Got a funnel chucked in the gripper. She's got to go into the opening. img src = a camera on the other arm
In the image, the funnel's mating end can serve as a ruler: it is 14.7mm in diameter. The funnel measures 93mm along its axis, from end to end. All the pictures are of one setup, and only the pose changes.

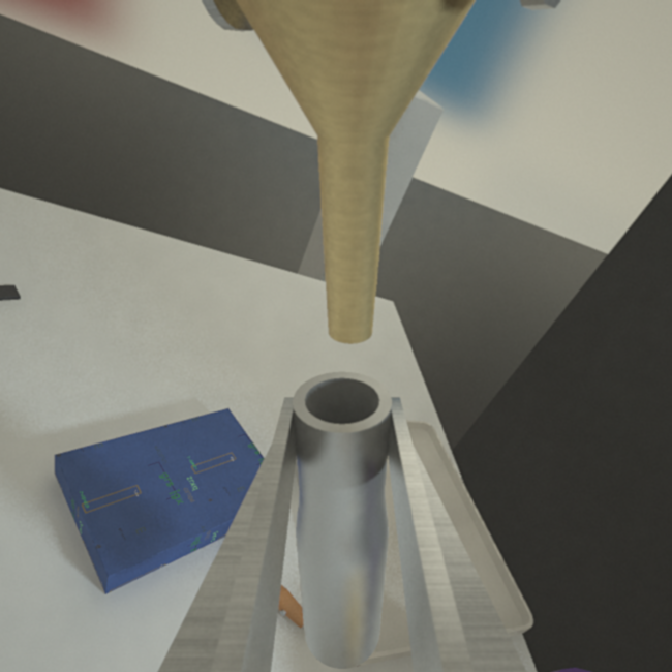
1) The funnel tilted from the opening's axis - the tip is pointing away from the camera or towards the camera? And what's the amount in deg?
3° away
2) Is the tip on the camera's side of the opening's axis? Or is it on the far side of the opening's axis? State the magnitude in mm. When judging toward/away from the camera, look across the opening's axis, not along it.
3.5 mm to the far side

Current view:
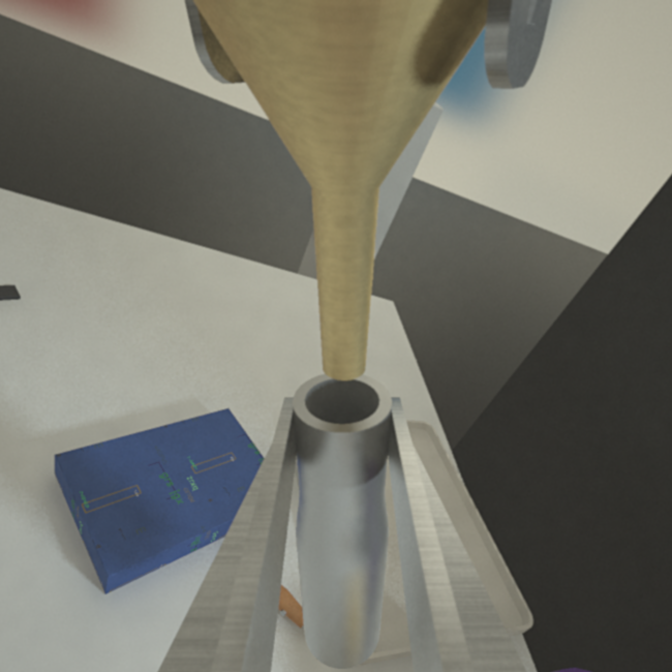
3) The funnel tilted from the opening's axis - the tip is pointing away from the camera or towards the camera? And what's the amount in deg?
0°
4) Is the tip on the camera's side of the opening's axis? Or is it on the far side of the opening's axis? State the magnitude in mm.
0.8 mm to the far side

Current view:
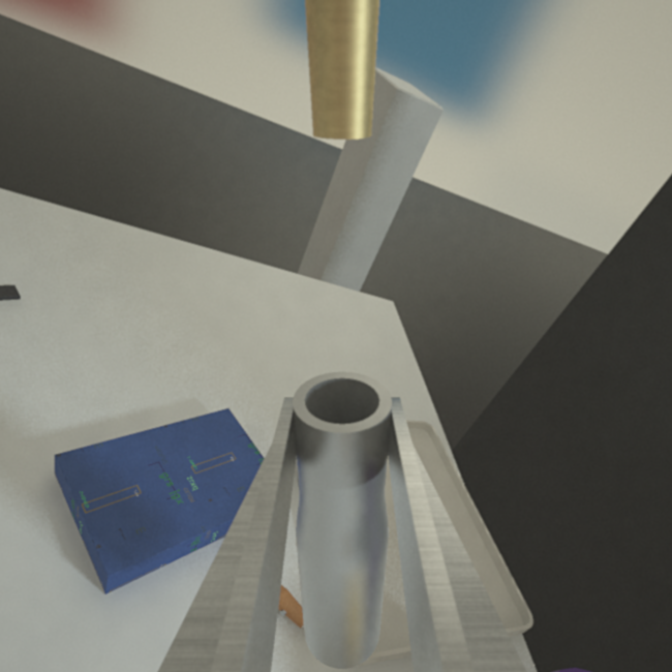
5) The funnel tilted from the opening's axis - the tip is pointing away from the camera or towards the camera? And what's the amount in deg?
0°
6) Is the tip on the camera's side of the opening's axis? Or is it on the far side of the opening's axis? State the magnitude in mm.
0.0 mm

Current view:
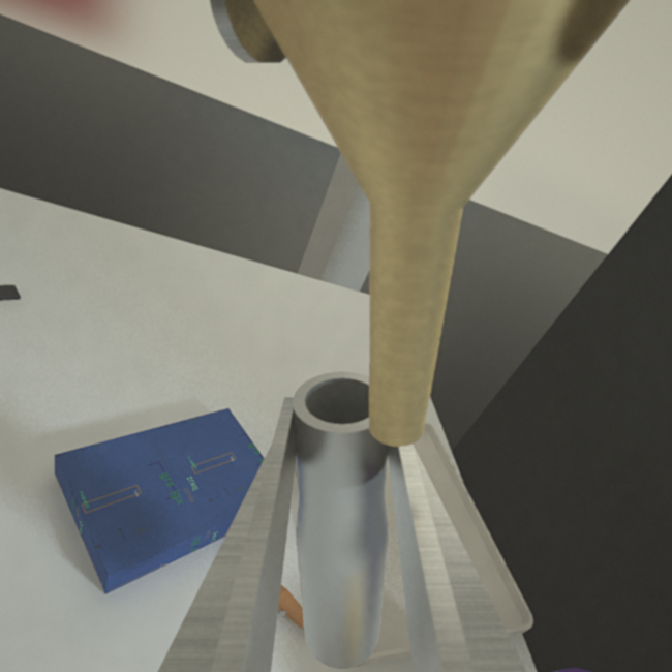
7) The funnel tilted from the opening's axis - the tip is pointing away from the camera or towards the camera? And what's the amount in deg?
0°
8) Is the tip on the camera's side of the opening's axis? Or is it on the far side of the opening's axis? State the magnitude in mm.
26.8 mm to the camera's side

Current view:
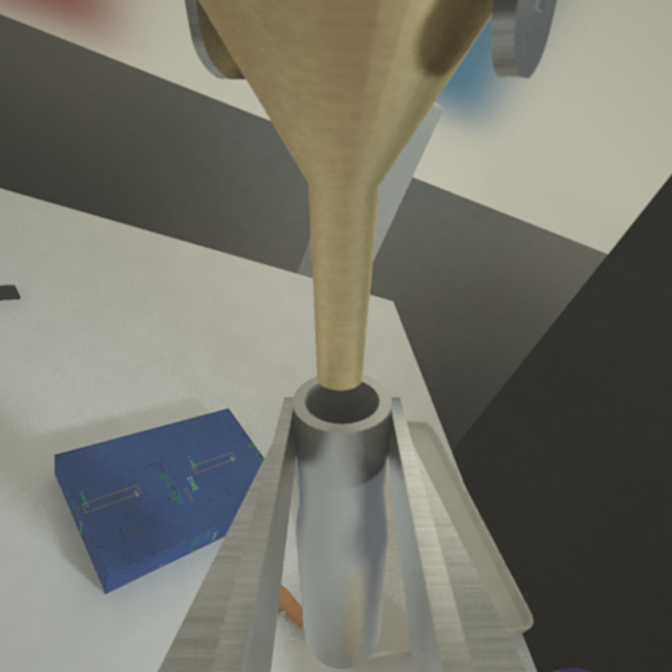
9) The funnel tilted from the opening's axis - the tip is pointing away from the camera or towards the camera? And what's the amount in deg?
4° towards
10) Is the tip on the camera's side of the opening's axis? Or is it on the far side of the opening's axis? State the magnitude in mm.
5.7 mm to the camera's side

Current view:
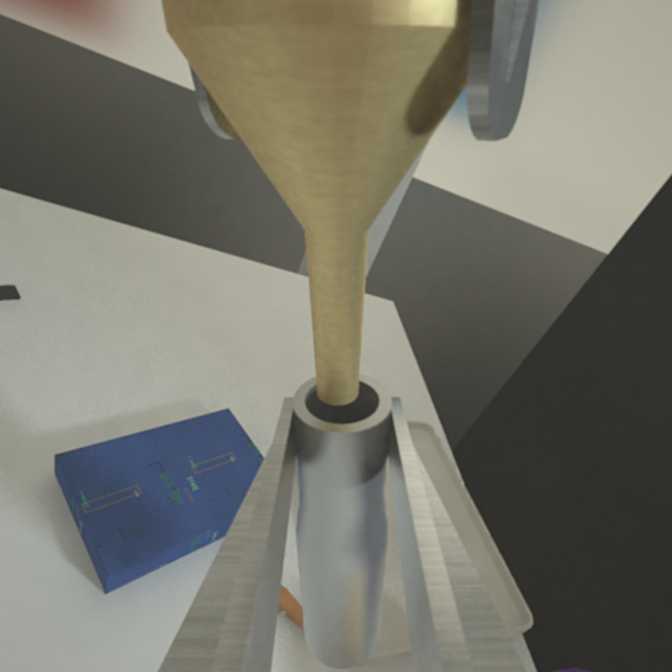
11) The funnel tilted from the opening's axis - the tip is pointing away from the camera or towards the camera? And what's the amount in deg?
0°
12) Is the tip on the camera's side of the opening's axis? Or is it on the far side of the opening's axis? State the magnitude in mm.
2.2 mm to the far side
